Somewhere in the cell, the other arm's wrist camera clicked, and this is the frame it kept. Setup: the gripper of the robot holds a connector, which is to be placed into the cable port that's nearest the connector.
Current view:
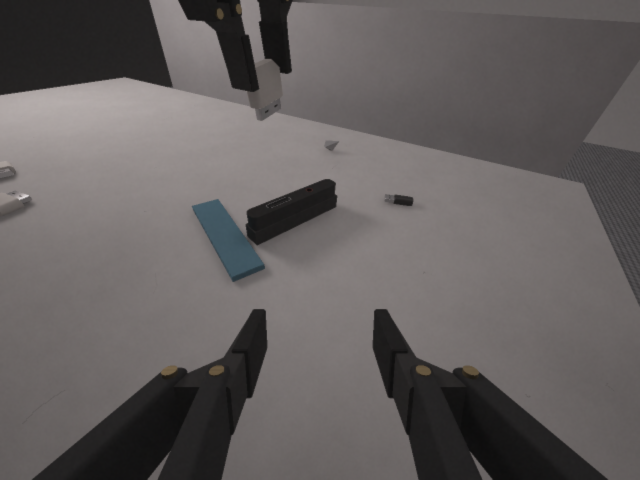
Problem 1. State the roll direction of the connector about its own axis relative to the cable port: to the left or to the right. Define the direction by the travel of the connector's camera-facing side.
Right

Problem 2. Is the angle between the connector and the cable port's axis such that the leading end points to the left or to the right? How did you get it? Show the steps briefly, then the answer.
Leading end at (269, 113)
30 mm back along its center line: (262, 73)
If it were straight, that would be at (266, 72)
The difference has a component of 4.5 px to the left
At about 1.34 px/mm, that's 4.5 / 1.34 = 3.4 mm
Its upper end leans asin(3.4 / 30) = 7° that way, so its leading end points to the right
Final answer: Right

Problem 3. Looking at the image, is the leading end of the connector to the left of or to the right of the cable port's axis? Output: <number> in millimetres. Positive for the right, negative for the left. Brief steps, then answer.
Leading end at (269, 113), cable port at (278, 202)
Gap along the axis ≈ 84.3 mm
Pushed straight in, it lands at (275, 200)
Its miss has a component of 3.4 px to the left
Scale that way ≈ 0.98 px/mm
Offset = 3.4 / 0.98 = 3.5 mm
Final answer: -3.5

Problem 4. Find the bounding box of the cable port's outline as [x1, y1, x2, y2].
[266, 197, 290, 207]

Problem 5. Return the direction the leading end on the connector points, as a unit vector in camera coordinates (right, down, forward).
[0.04, 0.66, 0.75]
